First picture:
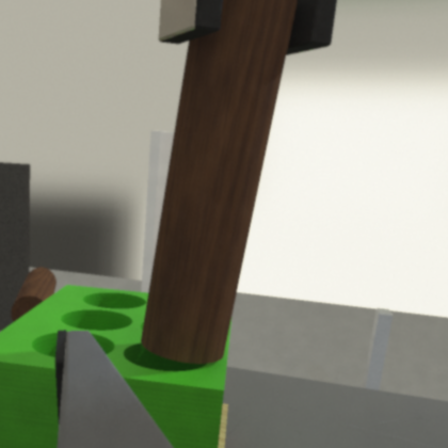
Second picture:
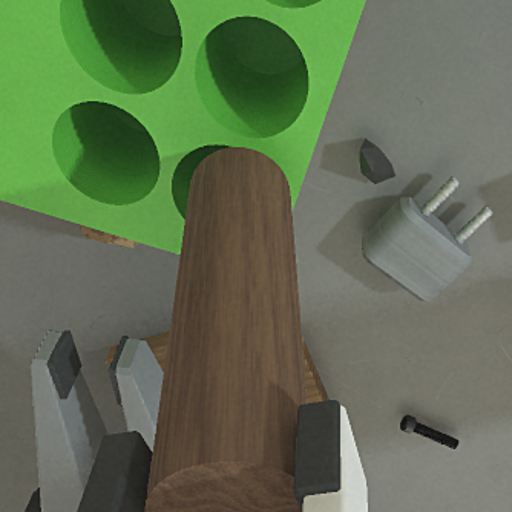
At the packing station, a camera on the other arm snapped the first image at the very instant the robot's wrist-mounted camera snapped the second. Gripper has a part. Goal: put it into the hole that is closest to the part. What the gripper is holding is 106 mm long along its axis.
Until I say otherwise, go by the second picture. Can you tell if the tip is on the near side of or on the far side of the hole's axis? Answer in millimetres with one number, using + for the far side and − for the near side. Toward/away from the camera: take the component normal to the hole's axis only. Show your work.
The second picture: tip at (240, 196), hole at (222, 194)
The first picture: tip at (182, 346), hole at (165, 355)
Let g be the gap along the axis, d the offset away from the second picture's camera, and s the offset to the right in the second picture
s ≈ 4.9 mm
In the second picture it looks -1.2 mm out along the axis: 0.46 g + 0.89 d - 0.02 s = -1.2
In the first picture it looks 3.4 mm out along the axis: 0.94 g - 0.34 d - 0.03 s = 3.4
Solving: g = 2.8 mm, d = -2.7 mm
=> -2.7
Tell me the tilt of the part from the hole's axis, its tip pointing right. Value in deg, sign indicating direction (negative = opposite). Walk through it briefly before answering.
Tip at (240, 196)
50 mm back along its center line: (237, 306)
If it were straight, that would be at (217, 300)
The difference has a component of 21.0 px right
At about 4.53 px/mm, that's 21.0 / 4.53 = 4.6 mm
Its rear end leans asin(4.6 / 50) = 5° that way, so its tip points left
=> -5
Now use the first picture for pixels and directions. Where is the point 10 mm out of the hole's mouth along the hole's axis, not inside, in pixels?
(168, 326)
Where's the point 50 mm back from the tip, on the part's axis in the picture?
(209, 196)
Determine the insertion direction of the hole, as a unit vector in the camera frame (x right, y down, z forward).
[-0.05, 0.96, 0.27]
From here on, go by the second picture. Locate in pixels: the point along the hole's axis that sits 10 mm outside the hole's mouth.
(217, 211)
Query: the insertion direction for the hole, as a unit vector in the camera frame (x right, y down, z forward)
[0.00, -0.70, 0.71]
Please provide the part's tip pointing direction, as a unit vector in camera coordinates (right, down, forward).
[-0.08, -0.73, 0.68]
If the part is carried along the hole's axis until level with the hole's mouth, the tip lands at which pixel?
(241, 191)
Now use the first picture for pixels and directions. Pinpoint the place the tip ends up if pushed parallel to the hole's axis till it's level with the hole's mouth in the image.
(181, 354)
